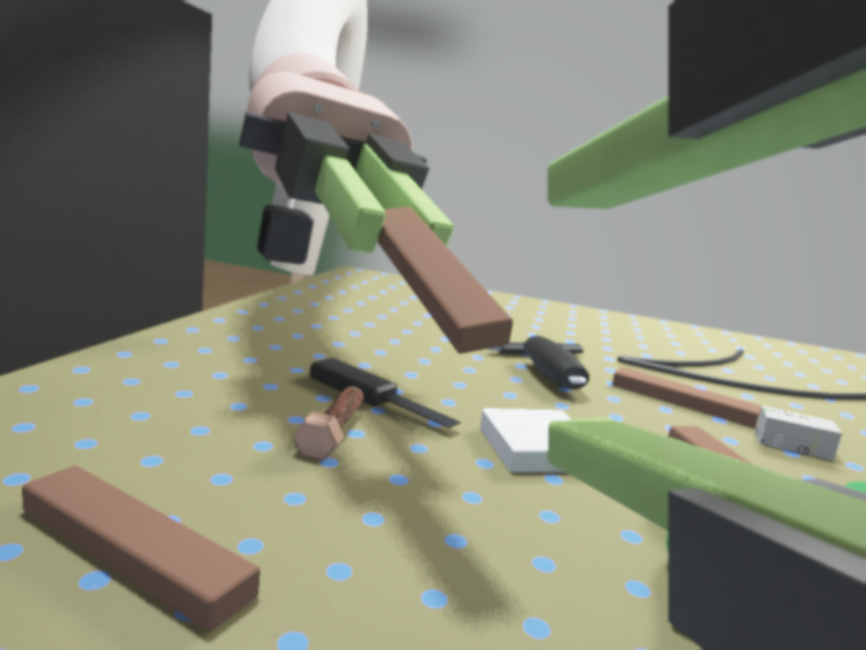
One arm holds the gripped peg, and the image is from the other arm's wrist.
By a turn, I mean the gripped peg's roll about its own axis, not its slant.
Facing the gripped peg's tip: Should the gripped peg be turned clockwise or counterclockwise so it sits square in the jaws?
clockwise

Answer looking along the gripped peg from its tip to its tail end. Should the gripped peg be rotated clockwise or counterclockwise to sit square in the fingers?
clockwise

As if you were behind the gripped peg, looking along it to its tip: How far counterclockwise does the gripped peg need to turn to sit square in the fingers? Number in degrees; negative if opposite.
16
